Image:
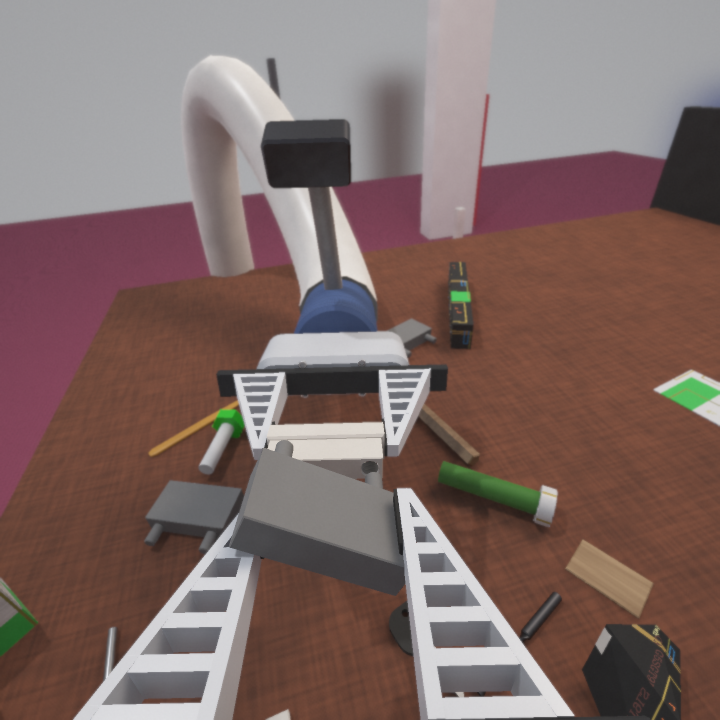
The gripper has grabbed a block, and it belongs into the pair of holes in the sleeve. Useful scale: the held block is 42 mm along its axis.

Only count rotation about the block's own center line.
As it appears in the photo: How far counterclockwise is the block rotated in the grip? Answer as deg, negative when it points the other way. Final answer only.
-27
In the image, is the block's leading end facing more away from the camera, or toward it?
away
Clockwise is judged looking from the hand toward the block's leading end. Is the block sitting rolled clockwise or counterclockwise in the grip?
clockwise
